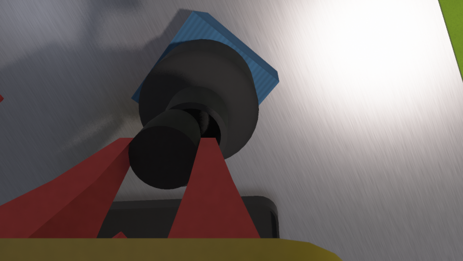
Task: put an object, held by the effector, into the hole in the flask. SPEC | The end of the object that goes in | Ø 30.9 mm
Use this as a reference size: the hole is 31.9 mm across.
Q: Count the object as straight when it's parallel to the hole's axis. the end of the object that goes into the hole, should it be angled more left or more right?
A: left
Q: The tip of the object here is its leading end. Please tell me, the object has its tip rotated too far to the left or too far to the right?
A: Too far to the right.
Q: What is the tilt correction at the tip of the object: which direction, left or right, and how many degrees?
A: Left, 2°
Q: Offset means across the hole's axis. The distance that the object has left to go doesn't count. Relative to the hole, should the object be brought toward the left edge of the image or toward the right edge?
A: It should be brought toward the right edge.
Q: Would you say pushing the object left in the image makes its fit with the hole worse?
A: Yes
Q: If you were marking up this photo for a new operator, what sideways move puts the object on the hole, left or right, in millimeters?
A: Right, 9 mm
